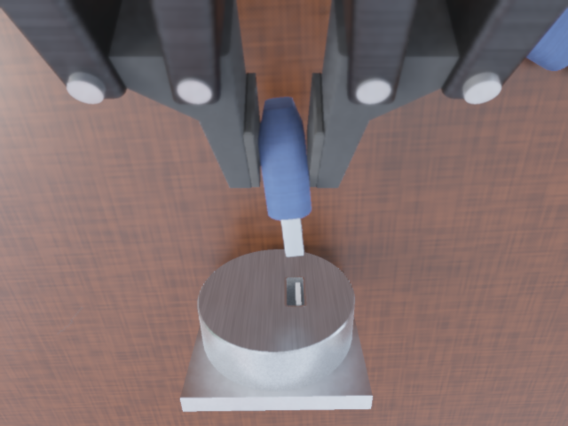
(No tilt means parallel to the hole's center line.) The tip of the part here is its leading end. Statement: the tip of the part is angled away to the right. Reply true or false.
true
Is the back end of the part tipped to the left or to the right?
left
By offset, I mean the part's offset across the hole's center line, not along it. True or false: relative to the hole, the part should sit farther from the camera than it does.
True
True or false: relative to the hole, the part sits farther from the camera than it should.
False
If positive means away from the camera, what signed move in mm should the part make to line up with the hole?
+3 mm
